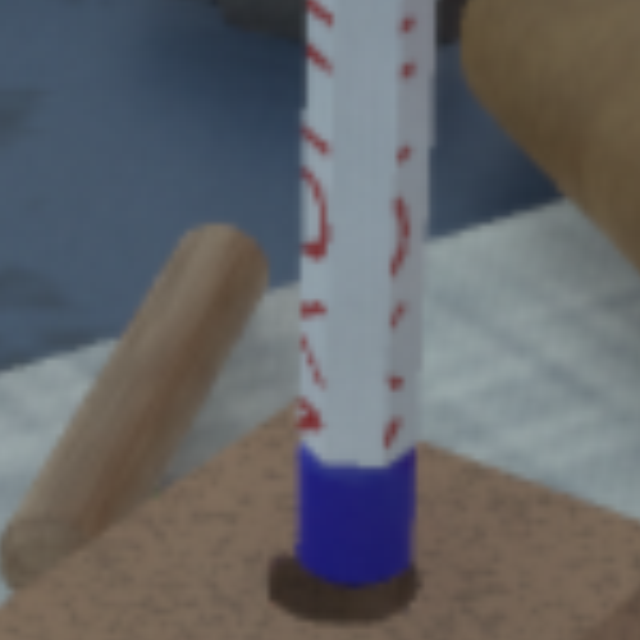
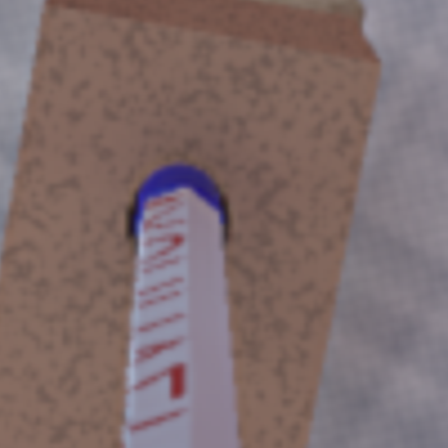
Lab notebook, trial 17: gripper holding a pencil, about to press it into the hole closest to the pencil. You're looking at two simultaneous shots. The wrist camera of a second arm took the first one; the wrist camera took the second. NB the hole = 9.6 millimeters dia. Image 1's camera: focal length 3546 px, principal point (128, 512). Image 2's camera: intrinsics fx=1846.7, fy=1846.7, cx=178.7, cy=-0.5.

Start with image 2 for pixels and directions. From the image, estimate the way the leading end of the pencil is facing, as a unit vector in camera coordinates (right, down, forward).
[0.00, -0.15, 0.99]
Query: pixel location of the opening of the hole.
(179, 222)
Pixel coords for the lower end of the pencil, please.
(179, 201)
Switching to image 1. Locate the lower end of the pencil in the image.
(353, 564)
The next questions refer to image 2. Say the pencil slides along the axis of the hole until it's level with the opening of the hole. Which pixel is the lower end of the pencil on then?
(179, 200)
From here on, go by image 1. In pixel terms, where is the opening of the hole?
(341, 581)
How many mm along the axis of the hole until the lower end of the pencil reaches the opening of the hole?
0.1 mm
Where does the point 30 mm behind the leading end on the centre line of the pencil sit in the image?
(367, 152)
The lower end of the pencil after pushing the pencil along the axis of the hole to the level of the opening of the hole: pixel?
(353, 565)
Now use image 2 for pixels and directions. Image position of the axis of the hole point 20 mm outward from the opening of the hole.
(179, 285)
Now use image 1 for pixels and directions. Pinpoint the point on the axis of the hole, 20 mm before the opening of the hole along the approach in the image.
(349, 312)
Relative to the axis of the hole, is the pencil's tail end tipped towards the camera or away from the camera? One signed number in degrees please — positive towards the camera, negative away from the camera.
0
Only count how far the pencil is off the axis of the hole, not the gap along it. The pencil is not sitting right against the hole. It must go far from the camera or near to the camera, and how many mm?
Near to the camera, by 1.9 mm.
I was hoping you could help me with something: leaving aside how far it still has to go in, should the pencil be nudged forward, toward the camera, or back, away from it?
forward
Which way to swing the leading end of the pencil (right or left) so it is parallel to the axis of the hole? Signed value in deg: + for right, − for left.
0
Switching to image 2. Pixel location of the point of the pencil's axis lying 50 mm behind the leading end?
(179, 388)
